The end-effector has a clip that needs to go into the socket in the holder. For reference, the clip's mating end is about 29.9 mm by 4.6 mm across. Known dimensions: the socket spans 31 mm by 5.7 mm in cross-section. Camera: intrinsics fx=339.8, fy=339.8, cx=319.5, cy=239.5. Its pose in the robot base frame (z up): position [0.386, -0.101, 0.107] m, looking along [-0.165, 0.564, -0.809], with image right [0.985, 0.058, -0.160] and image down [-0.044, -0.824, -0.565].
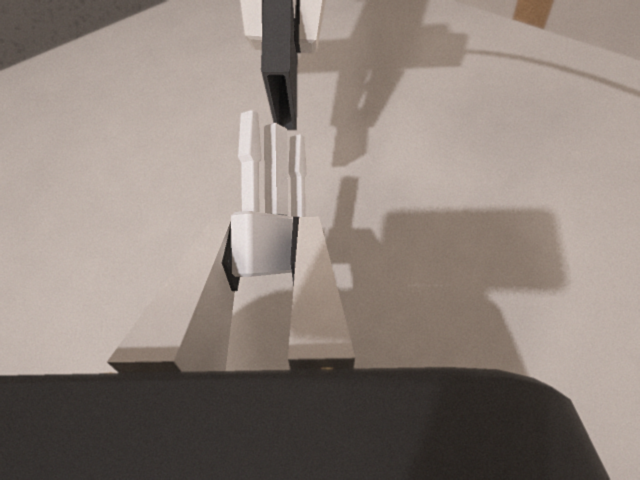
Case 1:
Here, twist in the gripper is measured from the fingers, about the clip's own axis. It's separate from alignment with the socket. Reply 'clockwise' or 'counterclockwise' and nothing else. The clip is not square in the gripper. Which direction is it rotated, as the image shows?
counterclockwise
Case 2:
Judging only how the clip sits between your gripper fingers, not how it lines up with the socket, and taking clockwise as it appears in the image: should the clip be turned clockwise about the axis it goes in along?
Yes
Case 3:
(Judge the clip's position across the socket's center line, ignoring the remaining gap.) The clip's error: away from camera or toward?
Toward the camera.
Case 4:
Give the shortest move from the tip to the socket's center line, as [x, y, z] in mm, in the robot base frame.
[-0.5, 2.9, -7.1]
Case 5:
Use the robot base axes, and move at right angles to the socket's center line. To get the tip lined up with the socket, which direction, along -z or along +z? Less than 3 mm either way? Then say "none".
-z
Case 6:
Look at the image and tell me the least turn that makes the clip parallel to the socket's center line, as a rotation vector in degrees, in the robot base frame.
[-11, 0, 1]
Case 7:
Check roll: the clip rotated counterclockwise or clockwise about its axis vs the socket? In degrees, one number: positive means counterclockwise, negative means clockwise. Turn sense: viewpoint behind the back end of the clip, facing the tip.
31.4
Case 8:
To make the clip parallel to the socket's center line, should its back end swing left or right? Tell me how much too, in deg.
Left, 2.1°
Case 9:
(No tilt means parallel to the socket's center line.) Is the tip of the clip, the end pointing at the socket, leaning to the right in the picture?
No
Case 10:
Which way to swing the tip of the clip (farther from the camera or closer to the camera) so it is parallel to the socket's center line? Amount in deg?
Farther, 10.6°
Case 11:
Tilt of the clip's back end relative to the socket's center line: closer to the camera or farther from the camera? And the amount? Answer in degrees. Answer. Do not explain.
Farther, 10.6°
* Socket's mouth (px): [281, 105]
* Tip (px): [275, 126]
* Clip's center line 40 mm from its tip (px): [277, 251]
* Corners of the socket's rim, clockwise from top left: [266, 74], [285, 74], [292, 129], [278, 129]
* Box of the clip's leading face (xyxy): [239, 110, 304, 139]
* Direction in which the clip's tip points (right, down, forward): [-0.02, -1.00, 0.04]
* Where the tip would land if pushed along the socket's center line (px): [276, 91]
